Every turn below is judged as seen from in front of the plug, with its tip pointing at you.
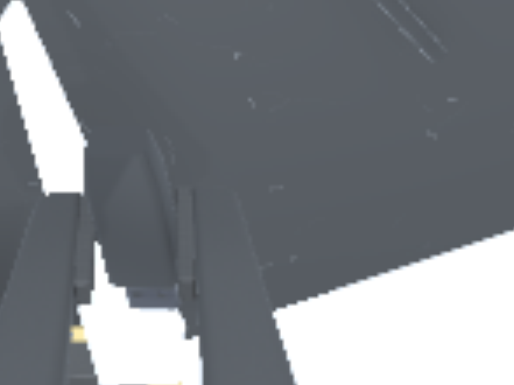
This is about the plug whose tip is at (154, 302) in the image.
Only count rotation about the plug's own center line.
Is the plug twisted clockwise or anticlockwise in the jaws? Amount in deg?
Anticlockwise, 10 degrees
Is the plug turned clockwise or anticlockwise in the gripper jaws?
Anticlockwise
